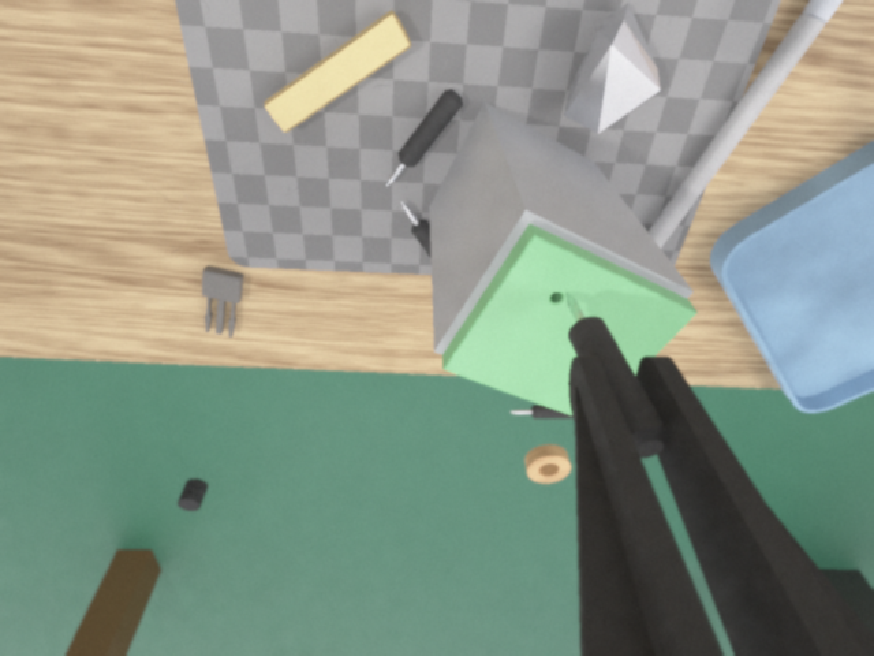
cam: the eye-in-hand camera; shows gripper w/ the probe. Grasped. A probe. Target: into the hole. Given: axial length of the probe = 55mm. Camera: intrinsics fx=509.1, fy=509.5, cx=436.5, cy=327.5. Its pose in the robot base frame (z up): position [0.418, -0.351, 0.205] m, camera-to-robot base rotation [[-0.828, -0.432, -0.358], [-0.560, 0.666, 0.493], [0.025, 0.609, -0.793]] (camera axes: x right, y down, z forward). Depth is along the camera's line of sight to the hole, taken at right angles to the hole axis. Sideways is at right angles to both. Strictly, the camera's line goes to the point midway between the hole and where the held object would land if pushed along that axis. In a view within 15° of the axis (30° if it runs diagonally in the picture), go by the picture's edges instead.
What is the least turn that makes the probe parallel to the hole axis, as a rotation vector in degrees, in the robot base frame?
[0, 7, 0]

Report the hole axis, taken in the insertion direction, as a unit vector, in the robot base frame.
[0.00, 0.00, -1.00]

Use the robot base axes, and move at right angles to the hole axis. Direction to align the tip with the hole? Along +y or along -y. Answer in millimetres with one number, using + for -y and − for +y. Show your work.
Move right ≈ -3.2 mm, along [-0.51, -0.86, 0.00]
Move farther from the camera ≈ 0.7 mm, along [-0.86, 0.51, 0.00]
y: -3.2 × -0.86 + 0.7 × 0.51 = 3.1 mm
Answer: -3.1

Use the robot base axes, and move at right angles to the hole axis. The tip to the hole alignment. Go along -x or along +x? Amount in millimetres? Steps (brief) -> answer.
Move right ≈ -3.2 mm, along [-0.51, -0.86, 0.00]
Move farther from the camera ≈ 0.7 mm, along [-0.86, 0.51, 0.00]
x: -3.2 × -0.51 + 0.7 × -0.86 = 1.0 mm
Answer: +x, 1.0 mm

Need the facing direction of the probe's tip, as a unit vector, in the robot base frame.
[0.12, 0.00, -0.99]

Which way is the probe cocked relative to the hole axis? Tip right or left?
Left

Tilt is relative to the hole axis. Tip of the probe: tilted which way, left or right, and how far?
4° to the left

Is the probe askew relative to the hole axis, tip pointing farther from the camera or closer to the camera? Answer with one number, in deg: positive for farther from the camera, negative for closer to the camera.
-6

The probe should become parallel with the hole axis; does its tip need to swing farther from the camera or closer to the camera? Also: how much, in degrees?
Farther, 6 degrees

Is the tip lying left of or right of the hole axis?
Right

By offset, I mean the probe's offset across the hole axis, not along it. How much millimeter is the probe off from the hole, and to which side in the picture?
3.2 mm to the right
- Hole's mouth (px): (556, 298)
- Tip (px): (566, 292)
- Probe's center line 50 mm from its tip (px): (639, 432)
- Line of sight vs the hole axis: 37 degrees
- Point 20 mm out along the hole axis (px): (573, 341)

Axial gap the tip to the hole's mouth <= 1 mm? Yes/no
Yes
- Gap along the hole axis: 0.2 mm
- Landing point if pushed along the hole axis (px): (566, 292)
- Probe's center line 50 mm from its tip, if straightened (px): (620, 423)
